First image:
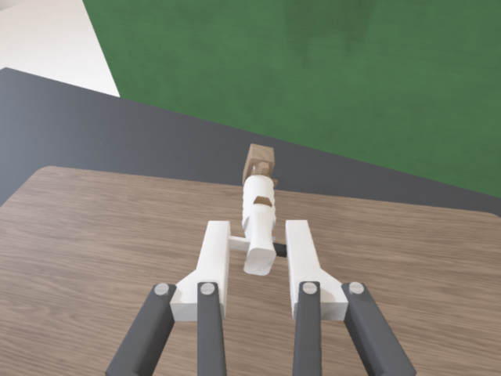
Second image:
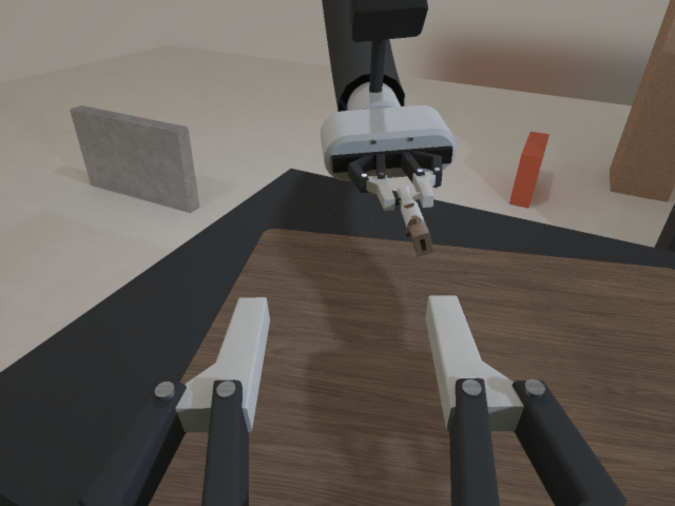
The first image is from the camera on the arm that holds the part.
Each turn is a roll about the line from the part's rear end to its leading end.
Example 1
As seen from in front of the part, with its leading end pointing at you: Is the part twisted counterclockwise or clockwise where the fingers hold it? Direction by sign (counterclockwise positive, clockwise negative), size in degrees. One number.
14

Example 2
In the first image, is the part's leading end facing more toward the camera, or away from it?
away

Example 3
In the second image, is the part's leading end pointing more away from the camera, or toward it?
toward
